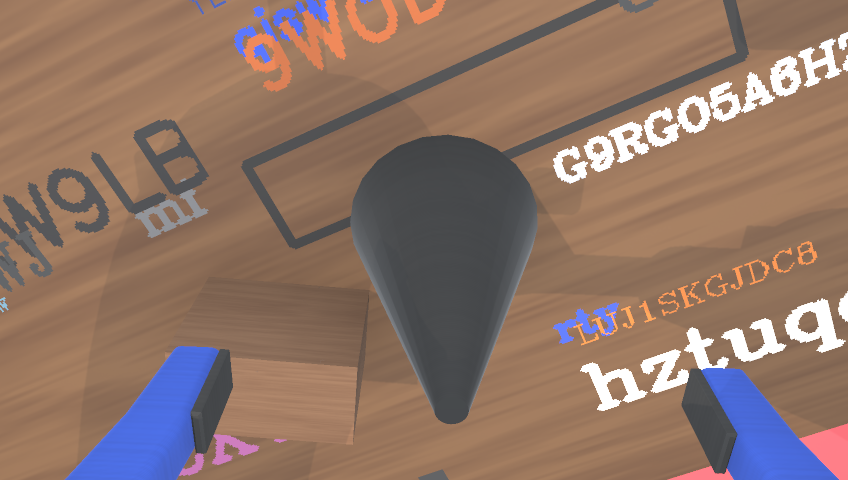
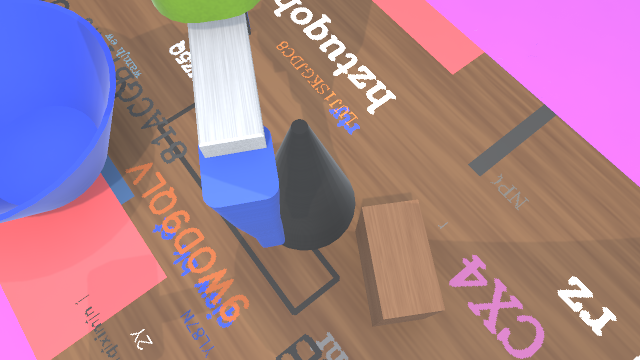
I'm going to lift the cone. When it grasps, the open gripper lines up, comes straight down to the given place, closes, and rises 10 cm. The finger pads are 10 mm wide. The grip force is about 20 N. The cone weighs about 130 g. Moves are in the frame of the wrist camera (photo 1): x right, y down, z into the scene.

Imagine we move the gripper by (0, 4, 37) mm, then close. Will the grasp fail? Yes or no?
No
